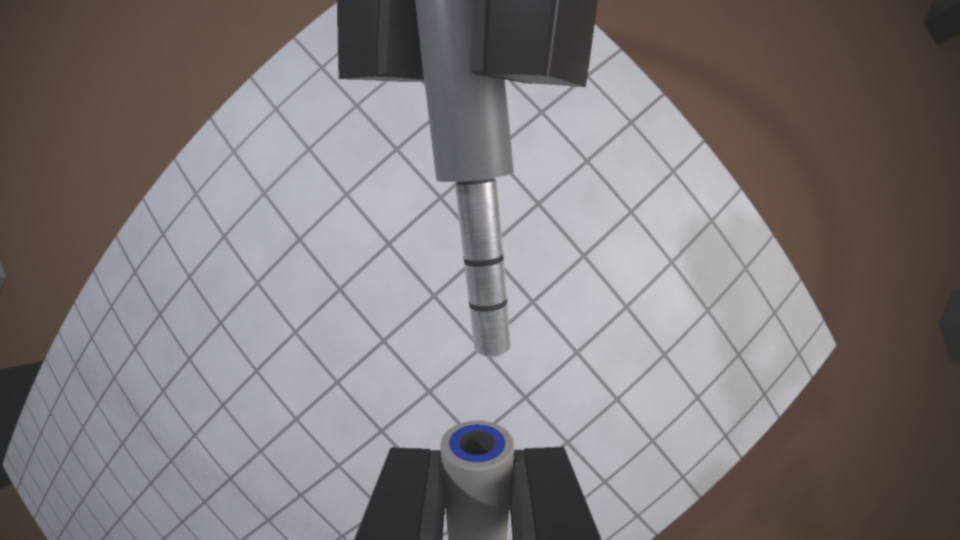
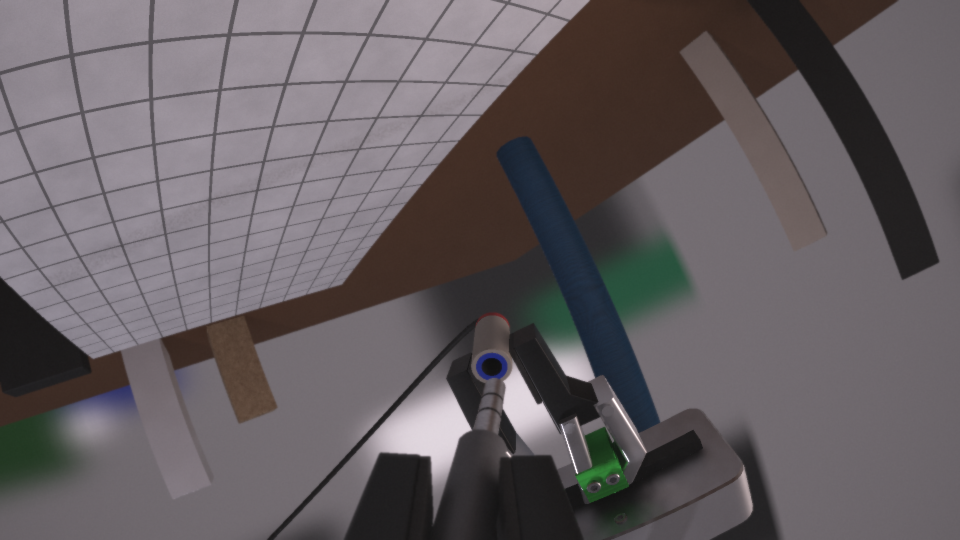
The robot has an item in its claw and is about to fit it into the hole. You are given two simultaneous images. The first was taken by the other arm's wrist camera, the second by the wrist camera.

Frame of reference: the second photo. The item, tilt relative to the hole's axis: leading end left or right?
Right

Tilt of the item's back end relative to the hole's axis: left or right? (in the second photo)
Left

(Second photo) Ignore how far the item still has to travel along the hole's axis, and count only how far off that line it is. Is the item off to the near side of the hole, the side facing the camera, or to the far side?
near

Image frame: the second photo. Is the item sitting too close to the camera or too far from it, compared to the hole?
Too close

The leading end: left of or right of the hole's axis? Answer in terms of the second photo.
Right

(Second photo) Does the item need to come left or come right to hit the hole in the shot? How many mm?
Left, 1.2 mm

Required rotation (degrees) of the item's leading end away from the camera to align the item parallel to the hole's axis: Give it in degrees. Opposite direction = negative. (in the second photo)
1

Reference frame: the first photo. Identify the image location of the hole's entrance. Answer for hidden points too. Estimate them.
[477, 442]

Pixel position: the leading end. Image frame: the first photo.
[493, 351]

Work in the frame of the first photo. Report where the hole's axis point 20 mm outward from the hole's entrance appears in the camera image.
[476, 355]

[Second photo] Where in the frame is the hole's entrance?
[491, 366]

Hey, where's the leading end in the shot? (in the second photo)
[495, 385]

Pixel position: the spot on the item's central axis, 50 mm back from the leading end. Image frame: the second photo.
[468, 508]

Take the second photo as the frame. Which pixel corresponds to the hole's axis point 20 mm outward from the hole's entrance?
[491, 397]

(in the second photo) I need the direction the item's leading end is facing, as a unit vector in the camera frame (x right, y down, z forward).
[0.15, -0.27, 0.95]

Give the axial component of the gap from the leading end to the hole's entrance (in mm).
19.2 mm

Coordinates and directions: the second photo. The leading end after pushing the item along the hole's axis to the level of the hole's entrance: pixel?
[495, 357]

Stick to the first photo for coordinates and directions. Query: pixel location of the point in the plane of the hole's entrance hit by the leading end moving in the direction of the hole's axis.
[491, 432]

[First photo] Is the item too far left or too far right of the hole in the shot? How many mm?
Right, 2.7 mm

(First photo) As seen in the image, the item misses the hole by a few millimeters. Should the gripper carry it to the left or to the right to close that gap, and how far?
To the left, 2.7 mm
